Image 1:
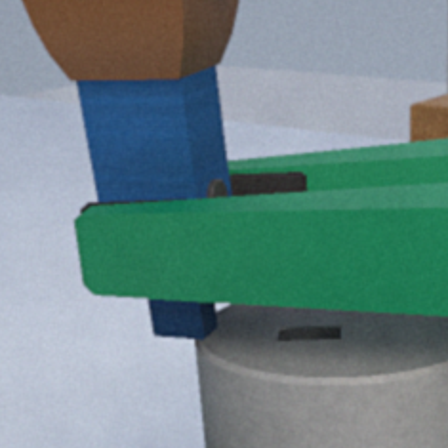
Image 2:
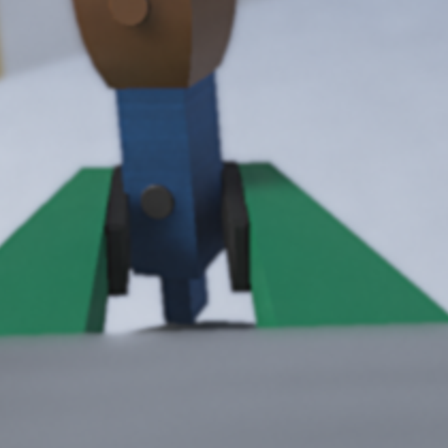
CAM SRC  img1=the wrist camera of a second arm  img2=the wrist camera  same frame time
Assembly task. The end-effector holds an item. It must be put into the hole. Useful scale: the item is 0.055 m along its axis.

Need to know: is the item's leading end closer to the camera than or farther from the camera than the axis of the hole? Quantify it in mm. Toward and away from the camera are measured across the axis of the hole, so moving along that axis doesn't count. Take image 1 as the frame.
1.9 mm farther
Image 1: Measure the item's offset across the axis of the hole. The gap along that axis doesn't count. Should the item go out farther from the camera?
No
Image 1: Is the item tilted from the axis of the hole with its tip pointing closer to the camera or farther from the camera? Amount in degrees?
2.8° farther
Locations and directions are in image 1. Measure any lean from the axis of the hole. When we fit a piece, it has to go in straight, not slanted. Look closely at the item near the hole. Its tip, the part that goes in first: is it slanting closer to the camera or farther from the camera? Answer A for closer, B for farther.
B
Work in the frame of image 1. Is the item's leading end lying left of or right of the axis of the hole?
Left
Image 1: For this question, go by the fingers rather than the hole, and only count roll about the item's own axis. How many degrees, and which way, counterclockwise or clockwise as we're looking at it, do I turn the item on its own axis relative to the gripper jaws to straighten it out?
19.7 degrees counterclockwise
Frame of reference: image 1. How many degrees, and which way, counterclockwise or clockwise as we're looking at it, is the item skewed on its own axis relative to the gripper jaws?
19.7 degrees clockwise
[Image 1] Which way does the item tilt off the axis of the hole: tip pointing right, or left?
Right
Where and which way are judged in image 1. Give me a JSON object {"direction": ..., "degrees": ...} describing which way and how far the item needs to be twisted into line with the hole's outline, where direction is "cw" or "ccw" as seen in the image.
{"direction": "ccw", "degrees": 19.7}
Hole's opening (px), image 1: (309, 333)
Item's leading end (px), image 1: (186, 332)
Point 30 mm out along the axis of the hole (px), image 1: (292, 5)
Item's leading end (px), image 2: (186, 313)
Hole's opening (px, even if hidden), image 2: (182, 371)
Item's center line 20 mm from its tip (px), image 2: (170, 124)
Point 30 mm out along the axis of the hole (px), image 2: (172, 53)
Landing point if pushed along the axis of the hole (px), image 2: (186, 316)
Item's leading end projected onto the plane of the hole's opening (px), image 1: (186, 335)
